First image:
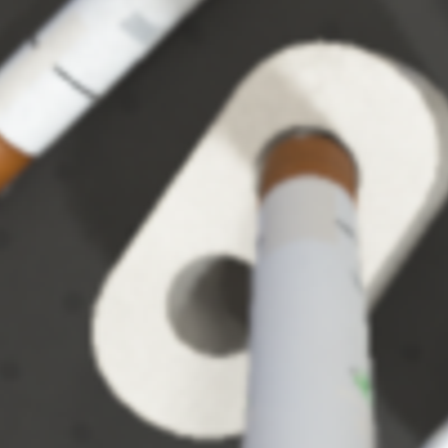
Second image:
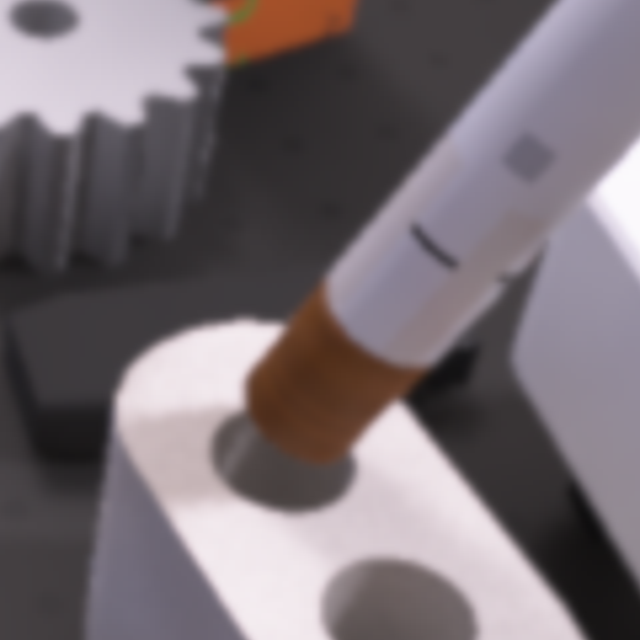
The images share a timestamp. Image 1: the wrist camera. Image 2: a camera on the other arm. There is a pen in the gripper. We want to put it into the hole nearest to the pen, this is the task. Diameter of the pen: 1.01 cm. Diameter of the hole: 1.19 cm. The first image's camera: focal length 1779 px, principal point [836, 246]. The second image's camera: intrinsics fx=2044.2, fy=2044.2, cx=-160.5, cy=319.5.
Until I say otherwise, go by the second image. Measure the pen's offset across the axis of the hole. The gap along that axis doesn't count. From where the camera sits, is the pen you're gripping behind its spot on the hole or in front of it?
Behind

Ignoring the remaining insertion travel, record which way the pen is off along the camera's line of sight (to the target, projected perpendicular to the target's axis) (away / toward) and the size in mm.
Away, 1 mm

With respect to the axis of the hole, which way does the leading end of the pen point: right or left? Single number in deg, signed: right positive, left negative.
-22
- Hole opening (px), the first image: [306, 177]
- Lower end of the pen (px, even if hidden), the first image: [308, 175]
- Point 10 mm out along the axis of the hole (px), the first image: [289, 180]
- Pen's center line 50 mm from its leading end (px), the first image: [309, 384]
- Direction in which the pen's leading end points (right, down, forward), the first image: [-0.26, -0.39, 0.88]
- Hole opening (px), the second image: [282, 457]
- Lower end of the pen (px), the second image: [291, 418]
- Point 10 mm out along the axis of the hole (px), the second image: [302, 371]
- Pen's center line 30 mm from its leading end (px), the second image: [515, 167]
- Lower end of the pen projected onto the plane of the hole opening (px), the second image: [284, 449]
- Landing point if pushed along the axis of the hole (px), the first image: [314, 174]

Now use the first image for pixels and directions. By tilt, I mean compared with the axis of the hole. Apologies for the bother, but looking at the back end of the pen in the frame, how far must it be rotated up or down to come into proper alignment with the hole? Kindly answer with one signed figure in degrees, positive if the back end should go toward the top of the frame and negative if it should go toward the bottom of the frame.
+20°

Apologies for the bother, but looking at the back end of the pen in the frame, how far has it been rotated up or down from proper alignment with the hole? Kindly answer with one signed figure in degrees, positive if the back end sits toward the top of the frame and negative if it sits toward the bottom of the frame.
-20°
